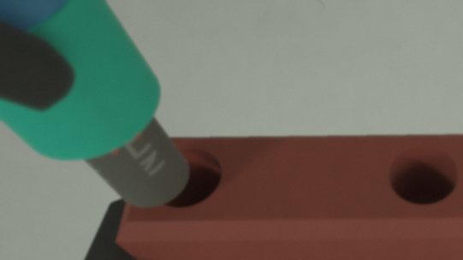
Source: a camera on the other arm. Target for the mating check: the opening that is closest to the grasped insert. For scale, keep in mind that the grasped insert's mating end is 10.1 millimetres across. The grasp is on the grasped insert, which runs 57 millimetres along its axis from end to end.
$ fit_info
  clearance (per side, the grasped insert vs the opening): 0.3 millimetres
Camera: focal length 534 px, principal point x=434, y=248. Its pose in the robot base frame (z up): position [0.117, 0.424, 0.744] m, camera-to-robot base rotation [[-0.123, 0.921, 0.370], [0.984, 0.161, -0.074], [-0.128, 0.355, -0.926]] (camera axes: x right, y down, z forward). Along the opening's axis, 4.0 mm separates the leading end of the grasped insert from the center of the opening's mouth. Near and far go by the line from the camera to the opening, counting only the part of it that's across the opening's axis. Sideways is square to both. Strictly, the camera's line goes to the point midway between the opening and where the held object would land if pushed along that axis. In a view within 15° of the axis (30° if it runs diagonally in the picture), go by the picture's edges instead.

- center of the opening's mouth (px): x=186, y=177
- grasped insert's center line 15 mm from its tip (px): x=93, y=106
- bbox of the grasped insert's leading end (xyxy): [122, 153, 188, 207]
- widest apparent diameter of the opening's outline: 73 px
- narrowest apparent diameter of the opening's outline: 56 px
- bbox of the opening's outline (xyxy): [150, 149, 221, 207]
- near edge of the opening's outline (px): x=204, y=200
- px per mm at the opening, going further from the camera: 5.3
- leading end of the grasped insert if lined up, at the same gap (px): x=175, y=162
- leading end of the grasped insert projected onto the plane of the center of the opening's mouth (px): x=168, y=193
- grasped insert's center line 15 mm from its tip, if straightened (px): x=96, y=110
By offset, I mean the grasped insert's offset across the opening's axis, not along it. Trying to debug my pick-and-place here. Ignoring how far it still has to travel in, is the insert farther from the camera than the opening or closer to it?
Closer
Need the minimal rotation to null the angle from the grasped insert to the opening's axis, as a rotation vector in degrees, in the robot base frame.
[-2, 2, -2]
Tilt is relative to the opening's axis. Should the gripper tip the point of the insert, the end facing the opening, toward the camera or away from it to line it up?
Away from it
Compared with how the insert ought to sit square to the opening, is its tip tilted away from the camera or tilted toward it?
Toward it
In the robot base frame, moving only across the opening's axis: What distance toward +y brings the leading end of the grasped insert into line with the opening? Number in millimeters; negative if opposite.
1.7
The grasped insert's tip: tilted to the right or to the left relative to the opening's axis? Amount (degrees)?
0.3° right
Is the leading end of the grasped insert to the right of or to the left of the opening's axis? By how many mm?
3.6 mm left
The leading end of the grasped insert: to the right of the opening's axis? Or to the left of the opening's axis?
left
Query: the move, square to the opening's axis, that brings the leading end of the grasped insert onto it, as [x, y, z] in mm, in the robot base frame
[-2.2, 1.7, -2.4]
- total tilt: 3.4°
